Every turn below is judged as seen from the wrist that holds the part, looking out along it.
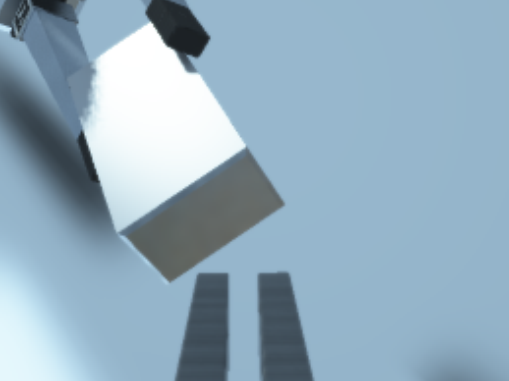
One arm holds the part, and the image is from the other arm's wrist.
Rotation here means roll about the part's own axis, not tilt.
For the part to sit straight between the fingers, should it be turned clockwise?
yes

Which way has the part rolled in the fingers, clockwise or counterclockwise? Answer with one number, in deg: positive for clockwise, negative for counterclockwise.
-32
